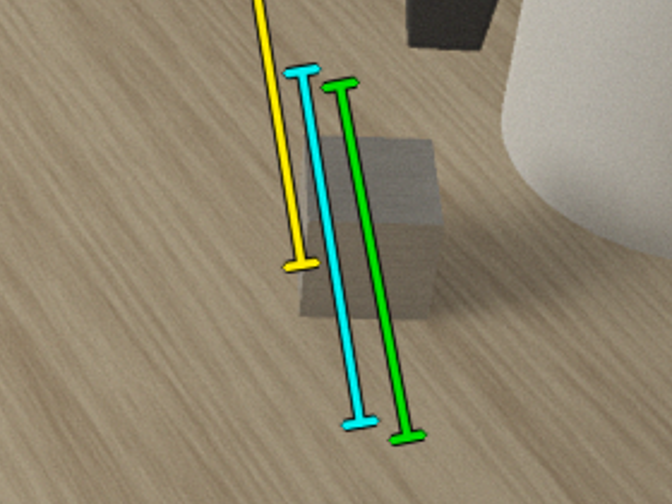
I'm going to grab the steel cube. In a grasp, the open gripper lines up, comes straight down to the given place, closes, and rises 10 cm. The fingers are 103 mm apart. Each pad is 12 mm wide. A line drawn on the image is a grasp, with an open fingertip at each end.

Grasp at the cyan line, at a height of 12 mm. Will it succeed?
Yes.
